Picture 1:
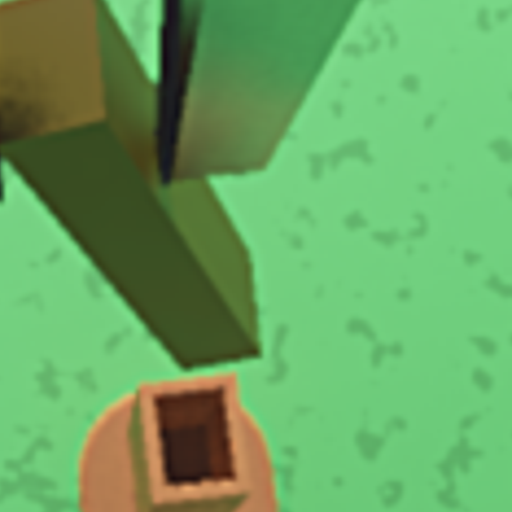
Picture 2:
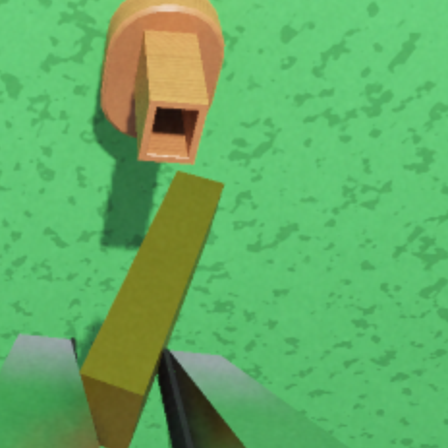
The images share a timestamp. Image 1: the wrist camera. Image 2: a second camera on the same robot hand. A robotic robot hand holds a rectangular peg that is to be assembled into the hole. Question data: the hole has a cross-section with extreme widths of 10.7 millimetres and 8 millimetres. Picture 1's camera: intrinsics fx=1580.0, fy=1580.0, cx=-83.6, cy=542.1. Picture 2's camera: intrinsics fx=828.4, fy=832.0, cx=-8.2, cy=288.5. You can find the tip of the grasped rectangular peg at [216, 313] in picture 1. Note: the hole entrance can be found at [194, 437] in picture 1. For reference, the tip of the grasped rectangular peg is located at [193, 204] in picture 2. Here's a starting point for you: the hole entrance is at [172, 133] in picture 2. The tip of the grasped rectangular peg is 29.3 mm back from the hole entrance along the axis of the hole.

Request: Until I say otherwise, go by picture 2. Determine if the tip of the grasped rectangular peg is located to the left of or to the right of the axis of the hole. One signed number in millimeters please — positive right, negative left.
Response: 2.1
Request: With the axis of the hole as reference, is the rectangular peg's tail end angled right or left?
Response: Left
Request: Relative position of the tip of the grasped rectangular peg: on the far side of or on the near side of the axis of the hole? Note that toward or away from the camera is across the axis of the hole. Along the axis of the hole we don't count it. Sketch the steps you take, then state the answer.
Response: Tip at [193, 204], hole at [172, 133]
Gap along the axis ≈ 29.3 mm
Pushed straight in, it lands at [180, 104]
Its miss has a component of 26.7 px to the near side
Scale that way ≈ 4.45 px/mm
Offset = 26.7 / 4.45 = 6.0 mm
Final answer: Near side
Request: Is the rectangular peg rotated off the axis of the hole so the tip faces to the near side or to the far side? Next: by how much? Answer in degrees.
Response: 12 deg to the far side
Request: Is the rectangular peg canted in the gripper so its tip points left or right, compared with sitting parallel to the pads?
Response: Right
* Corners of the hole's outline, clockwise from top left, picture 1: [153, 395], [224, 387], [236, 480], [164, 488]
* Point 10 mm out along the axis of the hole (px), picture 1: [203, 419]
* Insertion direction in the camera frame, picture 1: [0.08, 0.12, 0.99]
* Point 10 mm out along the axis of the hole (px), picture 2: [176, 164]
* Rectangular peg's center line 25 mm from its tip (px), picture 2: [156, 290]
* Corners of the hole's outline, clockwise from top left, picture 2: [156, 107], [199, 111], [187, 157], [147, 154]
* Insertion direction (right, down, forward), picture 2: [0.09, -0.70, 0.70]
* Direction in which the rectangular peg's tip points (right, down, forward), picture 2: [0.39, -0.56, 0.74]
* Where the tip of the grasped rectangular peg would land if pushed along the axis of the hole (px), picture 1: [189, 382]
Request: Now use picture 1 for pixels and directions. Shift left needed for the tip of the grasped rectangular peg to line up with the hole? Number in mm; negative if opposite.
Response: -0.4
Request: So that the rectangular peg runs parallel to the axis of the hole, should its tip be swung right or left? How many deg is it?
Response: 18 deg left
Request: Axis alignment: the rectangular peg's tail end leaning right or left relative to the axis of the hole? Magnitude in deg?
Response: 18 deg left
